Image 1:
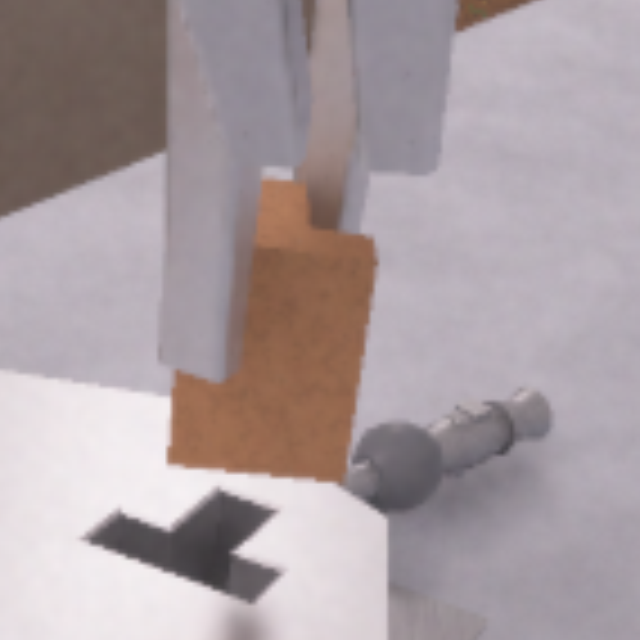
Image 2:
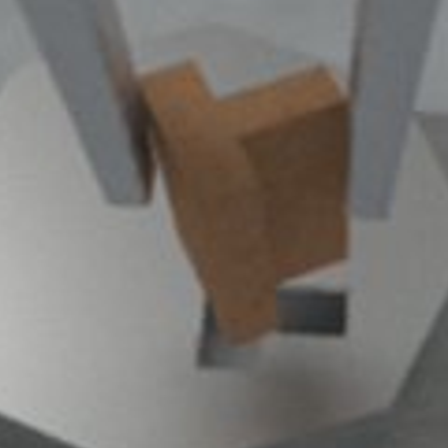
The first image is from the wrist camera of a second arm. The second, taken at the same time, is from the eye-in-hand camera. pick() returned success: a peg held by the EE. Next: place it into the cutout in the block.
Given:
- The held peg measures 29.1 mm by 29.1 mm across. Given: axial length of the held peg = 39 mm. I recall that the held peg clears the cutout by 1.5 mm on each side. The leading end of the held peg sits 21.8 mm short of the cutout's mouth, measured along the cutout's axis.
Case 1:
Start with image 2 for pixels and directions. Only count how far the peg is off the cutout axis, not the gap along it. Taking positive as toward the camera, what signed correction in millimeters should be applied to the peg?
-5.9 mm

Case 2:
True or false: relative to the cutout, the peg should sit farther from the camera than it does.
True

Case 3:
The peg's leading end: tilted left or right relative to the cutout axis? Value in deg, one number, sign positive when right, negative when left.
+2

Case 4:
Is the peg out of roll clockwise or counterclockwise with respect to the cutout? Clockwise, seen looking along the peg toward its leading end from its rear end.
Counterclockwise
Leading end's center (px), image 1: [255, 432]
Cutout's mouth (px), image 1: [210, 531]
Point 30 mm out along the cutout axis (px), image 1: [228, 380]
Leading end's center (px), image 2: [272, 267]
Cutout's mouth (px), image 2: [275, 308]
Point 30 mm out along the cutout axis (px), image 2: [268, 215]
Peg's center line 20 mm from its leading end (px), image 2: [263, 195]
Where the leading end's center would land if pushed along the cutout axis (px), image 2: [277, 330]
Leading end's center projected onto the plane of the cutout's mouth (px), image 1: [241, 540]

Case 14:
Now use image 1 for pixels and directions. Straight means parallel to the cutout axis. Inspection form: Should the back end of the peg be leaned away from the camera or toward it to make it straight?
The back end should be leaned 2° away from the camera.

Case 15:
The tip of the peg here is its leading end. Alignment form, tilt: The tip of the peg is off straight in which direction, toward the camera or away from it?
The tip is off straight by 2° away from the camera.
